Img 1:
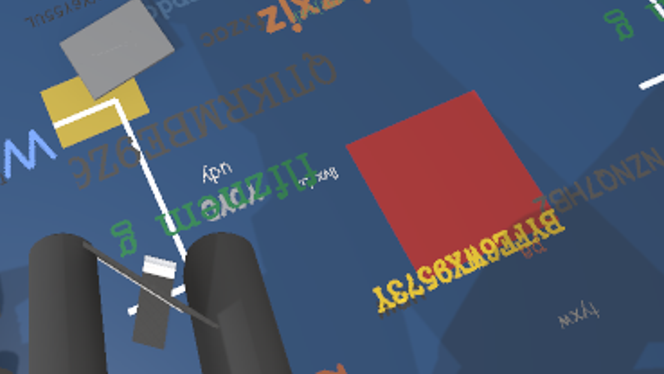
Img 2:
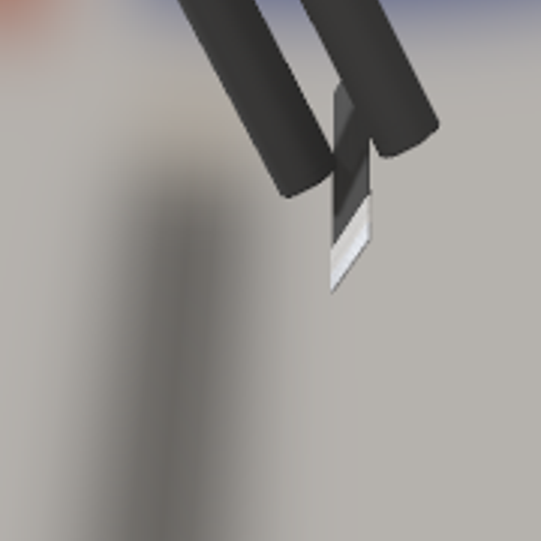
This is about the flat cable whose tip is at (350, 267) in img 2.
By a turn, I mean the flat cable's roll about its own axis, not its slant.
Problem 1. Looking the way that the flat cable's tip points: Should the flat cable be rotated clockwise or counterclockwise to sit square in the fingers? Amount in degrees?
counterclockwise, 31 degrees

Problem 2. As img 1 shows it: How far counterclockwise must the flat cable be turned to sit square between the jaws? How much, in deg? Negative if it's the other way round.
31

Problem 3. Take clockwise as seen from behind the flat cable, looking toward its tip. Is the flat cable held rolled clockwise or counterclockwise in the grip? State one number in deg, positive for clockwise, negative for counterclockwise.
31

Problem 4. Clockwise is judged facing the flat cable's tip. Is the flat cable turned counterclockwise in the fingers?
yes
